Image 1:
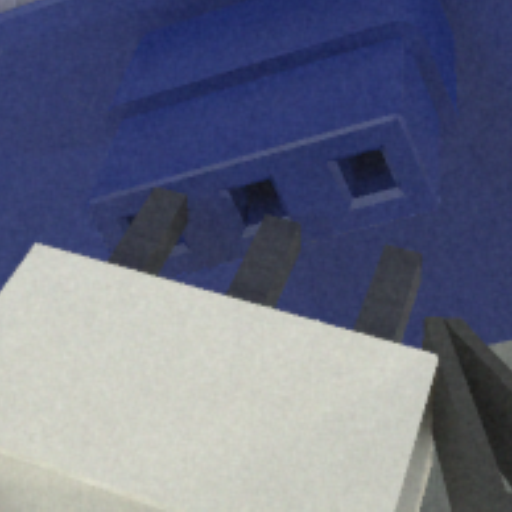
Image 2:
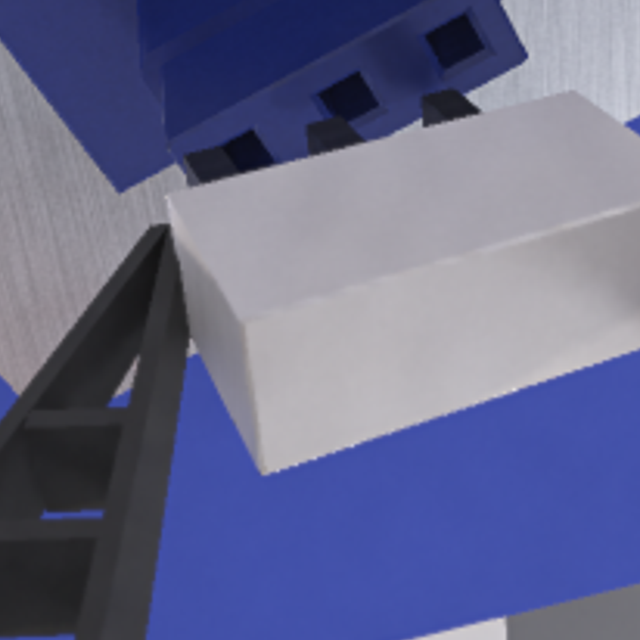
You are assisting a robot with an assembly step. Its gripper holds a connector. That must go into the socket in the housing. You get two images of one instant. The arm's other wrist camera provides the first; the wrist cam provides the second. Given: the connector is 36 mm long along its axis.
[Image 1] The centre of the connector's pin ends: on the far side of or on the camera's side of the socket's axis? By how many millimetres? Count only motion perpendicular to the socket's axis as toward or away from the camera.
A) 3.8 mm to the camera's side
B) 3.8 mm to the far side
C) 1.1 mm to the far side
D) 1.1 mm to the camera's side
D

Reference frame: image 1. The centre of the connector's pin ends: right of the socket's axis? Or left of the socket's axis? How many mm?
3.1 mm right

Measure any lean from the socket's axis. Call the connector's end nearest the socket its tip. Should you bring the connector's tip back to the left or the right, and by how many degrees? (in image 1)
The left, 11.0°

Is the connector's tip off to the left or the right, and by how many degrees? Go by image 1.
The right, 11.0°

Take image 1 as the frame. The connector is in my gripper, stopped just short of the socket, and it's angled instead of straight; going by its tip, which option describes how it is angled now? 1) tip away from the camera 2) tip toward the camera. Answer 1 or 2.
2

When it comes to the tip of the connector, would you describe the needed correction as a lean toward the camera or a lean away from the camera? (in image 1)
Away

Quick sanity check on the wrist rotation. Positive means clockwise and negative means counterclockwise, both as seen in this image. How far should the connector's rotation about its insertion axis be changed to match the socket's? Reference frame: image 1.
-23.8°
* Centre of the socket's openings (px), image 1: (256, 207)
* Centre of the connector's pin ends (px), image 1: (283, 232)
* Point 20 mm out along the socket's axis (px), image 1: (227, 341)
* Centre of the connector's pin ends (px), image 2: (325, 136)
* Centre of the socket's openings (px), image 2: (350, 102)
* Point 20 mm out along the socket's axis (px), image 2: (387, 215)
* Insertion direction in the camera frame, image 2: [-0.20, -0.45, 0.87]
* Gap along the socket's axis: 4.6 mm
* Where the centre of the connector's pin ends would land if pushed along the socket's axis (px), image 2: (318, 113)
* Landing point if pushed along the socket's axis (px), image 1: (288, 205)

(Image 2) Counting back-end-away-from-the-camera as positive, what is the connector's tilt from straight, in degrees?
-3.5 degrees

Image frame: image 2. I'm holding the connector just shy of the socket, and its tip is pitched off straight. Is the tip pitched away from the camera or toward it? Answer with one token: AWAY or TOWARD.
AWAY
